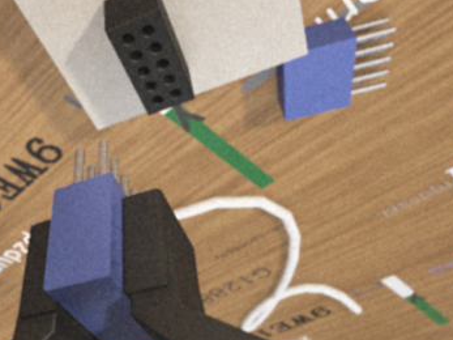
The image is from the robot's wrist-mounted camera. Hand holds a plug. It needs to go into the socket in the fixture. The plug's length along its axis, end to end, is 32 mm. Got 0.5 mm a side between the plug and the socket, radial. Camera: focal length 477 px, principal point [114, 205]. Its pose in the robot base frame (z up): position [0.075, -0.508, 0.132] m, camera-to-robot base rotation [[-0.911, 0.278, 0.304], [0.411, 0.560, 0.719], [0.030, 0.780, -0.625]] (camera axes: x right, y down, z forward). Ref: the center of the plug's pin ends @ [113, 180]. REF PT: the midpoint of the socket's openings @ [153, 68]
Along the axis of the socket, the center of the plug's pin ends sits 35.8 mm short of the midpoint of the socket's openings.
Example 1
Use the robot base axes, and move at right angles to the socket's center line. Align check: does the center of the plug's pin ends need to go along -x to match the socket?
yes
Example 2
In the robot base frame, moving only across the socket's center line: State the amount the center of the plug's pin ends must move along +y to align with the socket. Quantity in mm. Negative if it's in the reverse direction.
+2.7
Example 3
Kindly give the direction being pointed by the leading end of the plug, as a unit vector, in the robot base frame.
[-0.02, 0.04, -1.00]
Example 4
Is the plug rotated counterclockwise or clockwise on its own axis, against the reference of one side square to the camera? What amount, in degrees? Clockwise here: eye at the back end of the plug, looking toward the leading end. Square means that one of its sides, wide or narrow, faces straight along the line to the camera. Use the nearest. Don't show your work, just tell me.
counterclockwise, 25°
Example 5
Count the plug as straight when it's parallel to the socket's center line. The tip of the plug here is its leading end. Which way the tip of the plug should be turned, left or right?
It should be turned to the left.
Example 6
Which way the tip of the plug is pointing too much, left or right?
It points too much to the right.
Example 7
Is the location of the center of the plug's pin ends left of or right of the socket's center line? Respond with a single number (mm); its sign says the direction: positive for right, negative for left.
-11.2
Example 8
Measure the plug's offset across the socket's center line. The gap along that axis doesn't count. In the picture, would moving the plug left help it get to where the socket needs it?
No
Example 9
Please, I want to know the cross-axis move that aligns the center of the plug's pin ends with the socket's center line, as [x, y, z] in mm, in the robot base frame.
[-10.9, 2.7, 0.0]
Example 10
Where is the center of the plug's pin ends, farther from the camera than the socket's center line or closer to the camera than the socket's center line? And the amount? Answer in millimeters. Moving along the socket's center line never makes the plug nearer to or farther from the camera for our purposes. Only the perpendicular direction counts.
farther, 0.9 mm
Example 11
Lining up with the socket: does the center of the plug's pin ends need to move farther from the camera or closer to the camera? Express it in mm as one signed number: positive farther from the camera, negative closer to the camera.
-0.9
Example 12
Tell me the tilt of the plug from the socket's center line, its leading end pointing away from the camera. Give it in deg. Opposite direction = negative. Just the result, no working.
+2
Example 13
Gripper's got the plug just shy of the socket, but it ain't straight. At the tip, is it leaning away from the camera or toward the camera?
Away
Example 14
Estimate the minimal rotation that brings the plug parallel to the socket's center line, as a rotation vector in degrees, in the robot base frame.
[-2, -1, 0]
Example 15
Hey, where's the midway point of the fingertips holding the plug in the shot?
[114, 236]
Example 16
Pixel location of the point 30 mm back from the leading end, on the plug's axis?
[113, 310]
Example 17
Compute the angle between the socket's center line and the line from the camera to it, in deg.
36°
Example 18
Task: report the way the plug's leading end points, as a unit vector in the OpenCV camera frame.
[0.00, -0.76, 0.65]
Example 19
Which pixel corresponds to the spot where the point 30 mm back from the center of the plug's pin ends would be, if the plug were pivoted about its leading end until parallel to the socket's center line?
[118, 312]
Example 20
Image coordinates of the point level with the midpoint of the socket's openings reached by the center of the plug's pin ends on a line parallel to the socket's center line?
[109, 75]
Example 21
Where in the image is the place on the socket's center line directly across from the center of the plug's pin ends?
[167, 172]
